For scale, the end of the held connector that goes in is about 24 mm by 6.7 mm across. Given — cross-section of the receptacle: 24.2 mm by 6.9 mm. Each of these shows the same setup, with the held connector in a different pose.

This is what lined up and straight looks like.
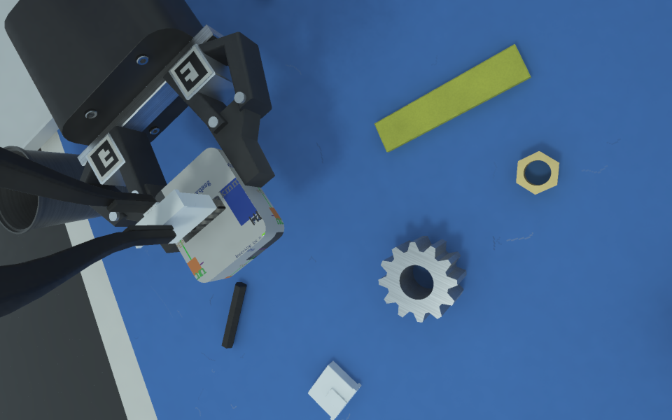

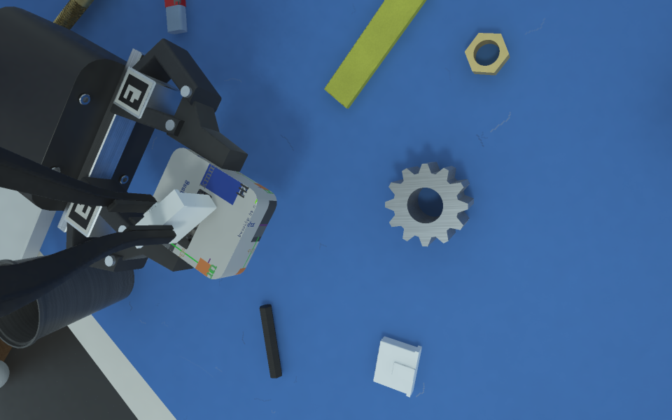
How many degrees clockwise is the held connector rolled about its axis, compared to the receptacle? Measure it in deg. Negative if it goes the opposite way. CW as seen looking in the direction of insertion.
+24.5

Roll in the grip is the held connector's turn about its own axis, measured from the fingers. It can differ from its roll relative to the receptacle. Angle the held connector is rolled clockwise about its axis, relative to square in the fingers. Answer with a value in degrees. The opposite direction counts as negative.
0.0

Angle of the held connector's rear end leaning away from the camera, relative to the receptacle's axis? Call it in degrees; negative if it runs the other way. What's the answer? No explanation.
-0.1

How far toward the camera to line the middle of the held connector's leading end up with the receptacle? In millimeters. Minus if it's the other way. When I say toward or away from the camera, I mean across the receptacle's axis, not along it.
0.0

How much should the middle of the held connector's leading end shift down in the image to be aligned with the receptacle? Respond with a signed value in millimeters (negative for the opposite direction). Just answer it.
0.0
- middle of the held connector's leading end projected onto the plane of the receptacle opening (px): x=193, y=219
